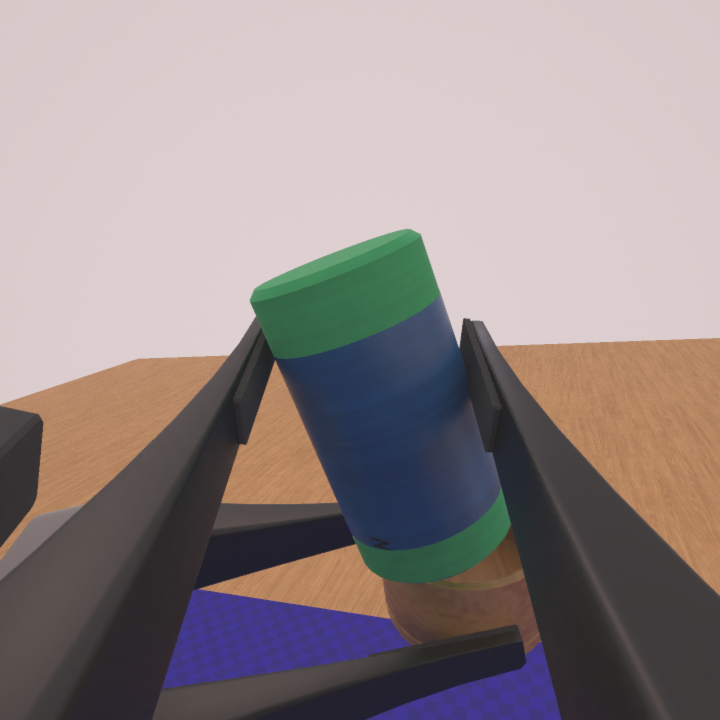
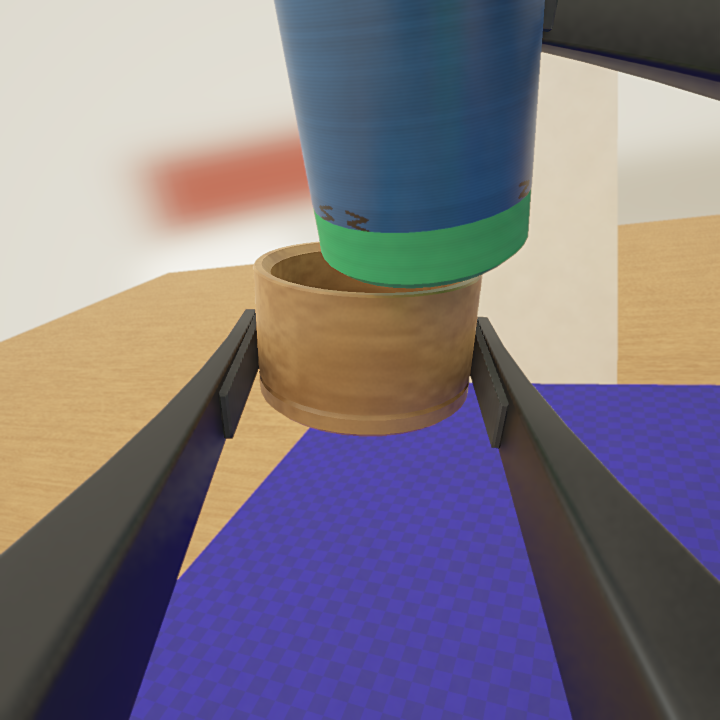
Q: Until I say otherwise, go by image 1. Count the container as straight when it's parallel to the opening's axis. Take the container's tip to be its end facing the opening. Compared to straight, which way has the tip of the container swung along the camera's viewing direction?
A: Toward the camera

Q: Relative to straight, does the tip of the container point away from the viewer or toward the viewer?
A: toward

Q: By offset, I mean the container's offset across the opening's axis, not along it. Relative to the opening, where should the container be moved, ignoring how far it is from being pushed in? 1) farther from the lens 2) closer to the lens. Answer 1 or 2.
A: 1

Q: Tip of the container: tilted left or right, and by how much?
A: Right by 14°

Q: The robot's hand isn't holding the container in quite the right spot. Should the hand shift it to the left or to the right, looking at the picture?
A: It should shift it to the right.
